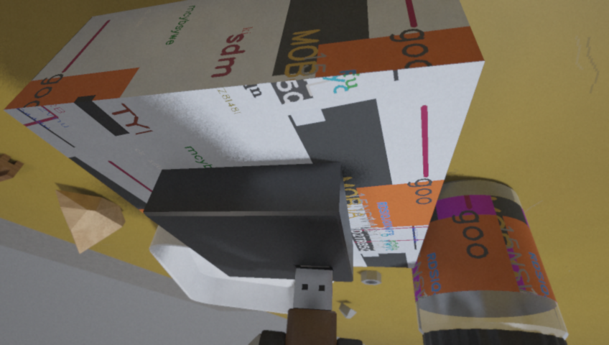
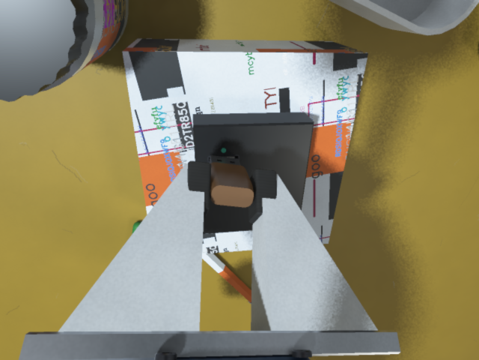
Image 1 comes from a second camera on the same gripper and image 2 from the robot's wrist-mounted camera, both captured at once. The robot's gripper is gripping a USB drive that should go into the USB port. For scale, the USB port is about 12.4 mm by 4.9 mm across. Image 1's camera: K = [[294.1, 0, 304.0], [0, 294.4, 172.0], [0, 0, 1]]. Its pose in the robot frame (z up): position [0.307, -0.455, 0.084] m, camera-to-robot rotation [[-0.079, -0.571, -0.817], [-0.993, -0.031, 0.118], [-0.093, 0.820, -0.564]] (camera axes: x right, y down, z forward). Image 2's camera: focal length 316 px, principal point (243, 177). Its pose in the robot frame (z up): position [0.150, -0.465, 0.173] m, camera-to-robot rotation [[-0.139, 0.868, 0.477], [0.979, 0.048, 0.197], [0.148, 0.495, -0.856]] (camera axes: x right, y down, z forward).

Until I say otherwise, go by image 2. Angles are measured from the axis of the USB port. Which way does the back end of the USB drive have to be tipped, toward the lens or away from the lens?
Away from the lens
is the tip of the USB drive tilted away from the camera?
yes
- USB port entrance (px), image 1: (314, 268)
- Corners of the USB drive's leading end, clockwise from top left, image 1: (295, 267), (332, 269), (331, 272), (296, 269)
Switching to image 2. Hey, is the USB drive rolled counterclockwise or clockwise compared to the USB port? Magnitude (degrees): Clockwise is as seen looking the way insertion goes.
10° clockwise
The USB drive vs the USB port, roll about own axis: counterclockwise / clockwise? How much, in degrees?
10° clockwise
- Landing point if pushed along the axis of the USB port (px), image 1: (314, 268)
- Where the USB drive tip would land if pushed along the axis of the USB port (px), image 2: (223, 161)
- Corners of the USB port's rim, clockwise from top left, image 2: (208, 156), (238, 155), (238, 166), (209, 167)
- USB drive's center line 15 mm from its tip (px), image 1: (311, 320)
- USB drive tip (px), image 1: (314, 269)
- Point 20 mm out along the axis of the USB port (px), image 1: (309, 336)
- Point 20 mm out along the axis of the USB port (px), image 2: (228, 186)
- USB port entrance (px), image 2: (223, 161)
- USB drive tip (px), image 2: (223, 161)
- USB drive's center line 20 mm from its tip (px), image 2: (228, 180)
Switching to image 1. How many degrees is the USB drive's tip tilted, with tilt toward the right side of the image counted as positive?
-2°
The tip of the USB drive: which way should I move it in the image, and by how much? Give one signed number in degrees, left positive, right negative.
-2°
